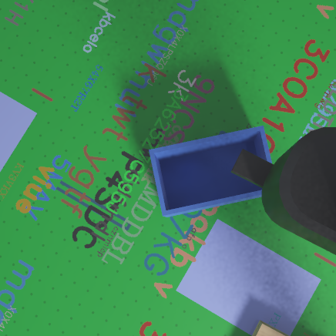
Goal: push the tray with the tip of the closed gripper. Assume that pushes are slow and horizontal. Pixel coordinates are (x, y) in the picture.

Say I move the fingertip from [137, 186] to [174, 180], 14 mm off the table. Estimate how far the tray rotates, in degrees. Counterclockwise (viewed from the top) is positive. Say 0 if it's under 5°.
0
